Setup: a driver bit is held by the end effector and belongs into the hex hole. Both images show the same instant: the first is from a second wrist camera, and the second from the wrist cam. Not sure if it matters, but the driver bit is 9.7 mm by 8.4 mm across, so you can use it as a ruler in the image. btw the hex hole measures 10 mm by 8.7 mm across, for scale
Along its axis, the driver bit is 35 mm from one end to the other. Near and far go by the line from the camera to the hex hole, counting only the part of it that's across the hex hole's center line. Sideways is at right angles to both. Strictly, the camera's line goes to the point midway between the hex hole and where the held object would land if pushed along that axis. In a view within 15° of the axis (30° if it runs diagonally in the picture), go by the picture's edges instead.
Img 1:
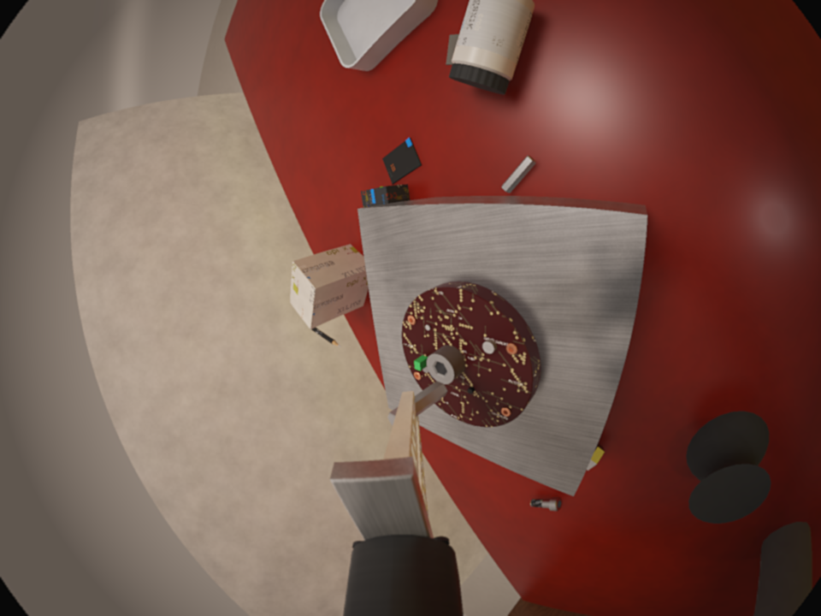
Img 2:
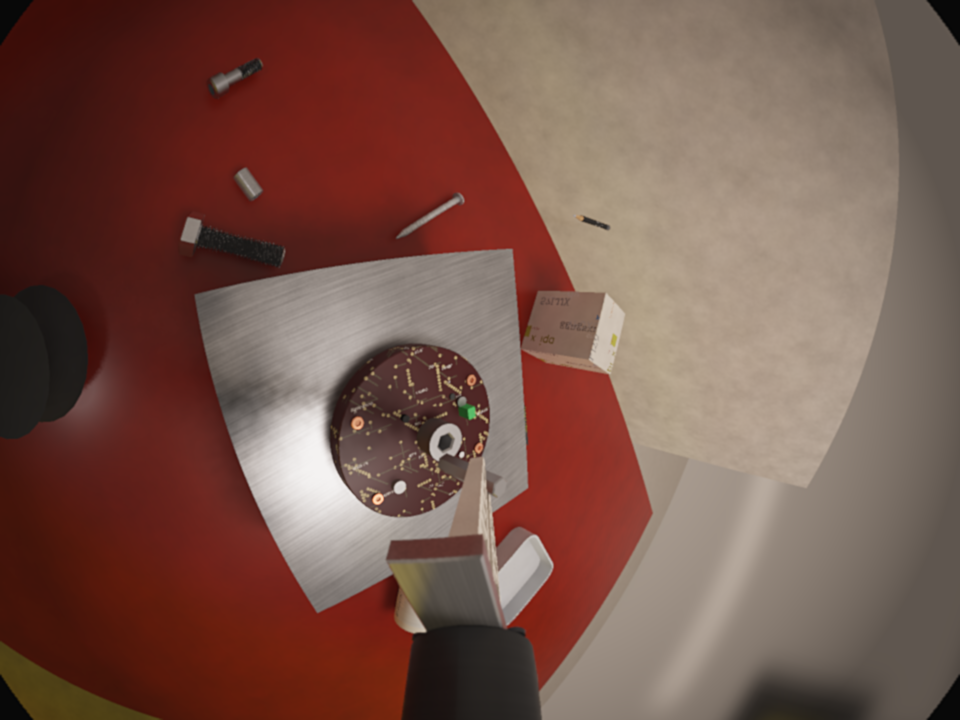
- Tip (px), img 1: (441, 387)
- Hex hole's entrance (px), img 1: (439, 369)
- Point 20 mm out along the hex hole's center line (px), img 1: (418, 385)
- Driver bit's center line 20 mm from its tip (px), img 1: (415, 406)
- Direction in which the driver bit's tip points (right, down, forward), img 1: [0.73, -0.32, 0.61]
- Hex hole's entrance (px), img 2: (446, 442)
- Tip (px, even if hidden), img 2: (443, 462)
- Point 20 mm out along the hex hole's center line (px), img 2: (471, 455)
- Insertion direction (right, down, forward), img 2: [-0.67, -0.14, 0.73]
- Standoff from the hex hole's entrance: 14.3 mm
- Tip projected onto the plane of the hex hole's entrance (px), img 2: (427, 452)
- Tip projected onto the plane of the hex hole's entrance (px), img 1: (456, 375)

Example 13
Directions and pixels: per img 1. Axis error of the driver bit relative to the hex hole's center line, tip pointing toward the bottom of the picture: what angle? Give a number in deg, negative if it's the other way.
4

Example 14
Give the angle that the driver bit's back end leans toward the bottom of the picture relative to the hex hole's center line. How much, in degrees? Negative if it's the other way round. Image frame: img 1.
-4

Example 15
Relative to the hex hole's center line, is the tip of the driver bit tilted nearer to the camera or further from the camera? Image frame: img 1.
Nearer

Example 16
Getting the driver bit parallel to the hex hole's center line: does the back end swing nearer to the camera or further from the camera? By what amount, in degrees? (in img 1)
3° nearer

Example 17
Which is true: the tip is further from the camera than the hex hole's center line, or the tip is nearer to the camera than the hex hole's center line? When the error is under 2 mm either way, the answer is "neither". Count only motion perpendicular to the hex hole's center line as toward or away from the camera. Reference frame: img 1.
Nearer
